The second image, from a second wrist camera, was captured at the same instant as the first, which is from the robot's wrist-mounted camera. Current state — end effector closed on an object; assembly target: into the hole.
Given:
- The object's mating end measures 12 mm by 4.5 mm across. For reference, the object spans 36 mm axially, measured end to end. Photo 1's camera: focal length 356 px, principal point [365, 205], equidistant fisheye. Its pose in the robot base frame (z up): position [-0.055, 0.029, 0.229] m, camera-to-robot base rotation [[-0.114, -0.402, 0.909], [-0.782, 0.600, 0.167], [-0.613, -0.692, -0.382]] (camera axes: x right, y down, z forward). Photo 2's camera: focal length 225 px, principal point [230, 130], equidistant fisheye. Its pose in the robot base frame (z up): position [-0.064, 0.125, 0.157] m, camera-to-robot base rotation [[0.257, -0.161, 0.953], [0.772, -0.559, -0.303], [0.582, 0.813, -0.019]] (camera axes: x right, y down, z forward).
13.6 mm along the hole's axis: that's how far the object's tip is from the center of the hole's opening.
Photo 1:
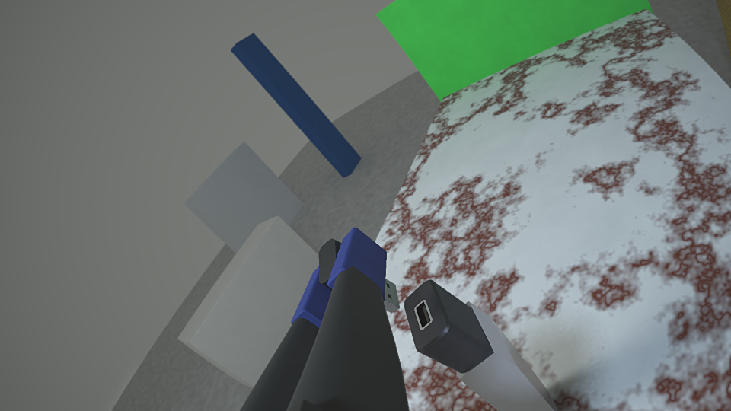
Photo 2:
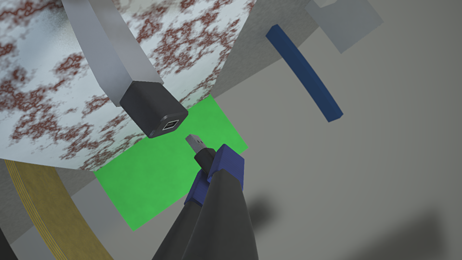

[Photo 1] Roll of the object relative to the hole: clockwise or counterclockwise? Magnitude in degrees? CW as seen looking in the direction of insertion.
11° clockwise
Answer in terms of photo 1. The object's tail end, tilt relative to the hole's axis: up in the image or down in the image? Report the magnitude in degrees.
2° down
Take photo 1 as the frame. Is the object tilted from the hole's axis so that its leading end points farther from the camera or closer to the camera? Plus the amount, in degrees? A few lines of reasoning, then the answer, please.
Leading end at [393, 298]
30 mm back along its center line: [339, 267]
If it were straight, that would be at [334, 260]
The difference has a component of 5.8 px closer to the camera
At about 1.04 px/mm, that's 5.8 / 1.04 = 5.6 mm
Its tail end leans asin(5.6 / 30) = 11° that way, so its leading end points farther from the camera
Answer: 11° farther
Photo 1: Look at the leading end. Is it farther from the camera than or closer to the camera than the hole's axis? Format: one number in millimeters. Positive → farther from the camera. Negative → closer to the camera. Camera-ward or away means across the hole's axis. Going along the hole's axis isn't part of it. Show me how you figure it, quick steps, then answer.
Photo 1: leading end at [393, 298], hole at [423, 314]
Photo 2: leading end at [191, 136], hole at [170, 124]
Let g be the gap along the axis, d the offset away from photo 1's camera, and s the offset downward in photo 1
s ≈ 0.9 mm
In photo 1 it looks 13.3 mm out along the axis: 0.79 g + 0.61 d = 13.3
In photo 2 it looks -3.8 mm across the axis (down is positive): -0.79 d - 0.61 s = -3.8
Solving: g = 13.7 mm, d = 4.1 mm
Answer: 4.1
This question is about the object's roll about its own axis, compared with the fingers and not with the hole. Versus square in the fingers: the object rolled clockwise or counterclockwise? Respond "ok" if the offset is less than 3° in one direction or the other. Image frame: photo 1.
clockwise
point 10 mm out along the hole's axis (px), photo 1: [406, 303]
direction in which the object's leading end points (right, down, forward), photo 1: [0.68, 0.52, 0.51]
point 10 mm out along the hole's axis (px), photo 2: [182, 136]
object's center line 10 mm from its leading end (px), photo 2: [201, 149]
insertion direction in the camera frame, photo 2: [-0.71, -0.70, 0.07]
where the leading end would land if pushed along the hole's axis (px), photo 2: [175, 120]
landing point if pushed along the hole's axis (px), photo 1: [416, 313]
